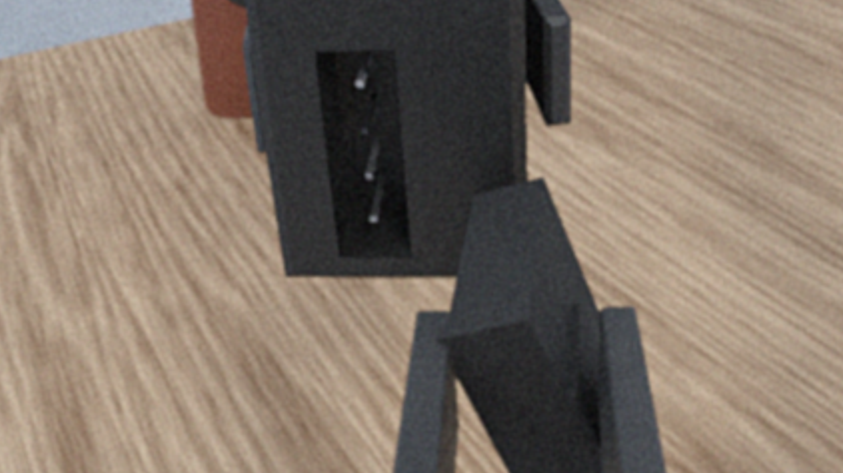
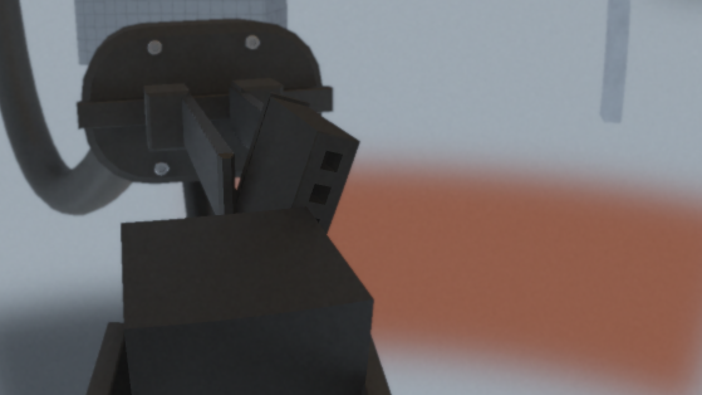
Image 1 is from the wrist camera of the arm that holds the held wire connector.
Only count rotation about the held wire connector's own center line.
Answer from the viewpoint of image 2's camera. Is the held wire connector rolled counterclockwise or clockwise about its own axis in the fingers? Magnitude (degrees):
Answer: clockwise, 19 degrees

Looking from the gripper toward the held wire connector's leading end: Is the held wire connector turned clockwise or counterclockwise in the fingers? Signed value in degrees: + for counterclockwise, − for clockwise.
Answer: 19

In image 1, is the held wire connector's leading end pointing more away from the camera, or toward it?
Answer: away

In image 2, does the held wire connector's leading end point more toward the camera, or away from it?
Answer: toward

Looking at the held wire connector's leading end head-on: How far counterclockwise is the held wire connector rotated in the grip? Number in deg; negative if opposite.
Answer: -19

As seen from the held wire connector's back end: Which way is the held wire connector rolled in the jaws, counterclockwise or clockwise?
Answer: counterclockwise
